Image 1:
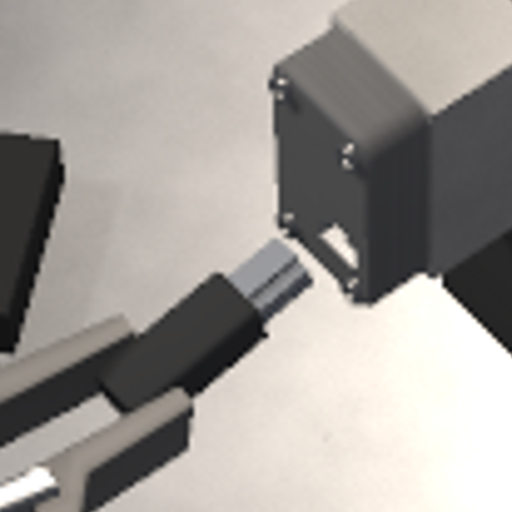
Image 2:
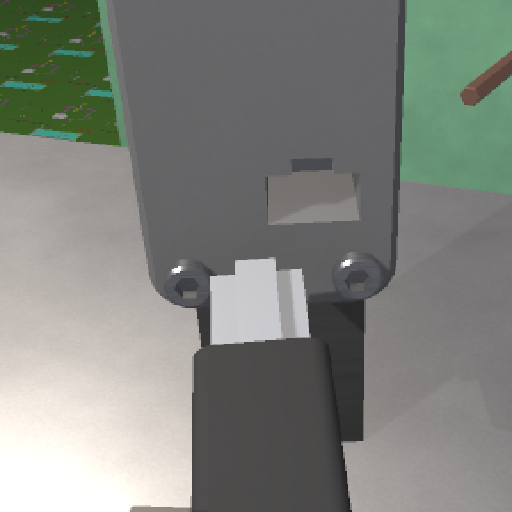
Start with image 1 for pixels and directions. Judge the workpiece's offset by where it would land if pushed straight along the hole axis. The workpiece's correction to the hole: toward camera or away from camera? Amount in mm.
Toward camera, 11.9 mm.
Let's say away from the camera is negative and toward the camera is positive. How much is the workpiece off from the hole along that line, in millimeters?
-11.9 mm
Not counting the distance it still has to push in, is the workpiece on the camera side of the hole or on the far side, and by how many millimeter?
On the far side, 11.9 mm.
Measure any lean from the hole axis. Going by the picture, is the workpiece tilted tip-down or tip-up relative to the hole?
tip-up
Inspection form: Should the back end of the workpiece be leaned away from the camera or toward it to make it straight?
The back end should be leaned 7° toward the camera.
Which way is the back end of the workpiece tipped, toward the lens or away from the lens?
Away from the lens
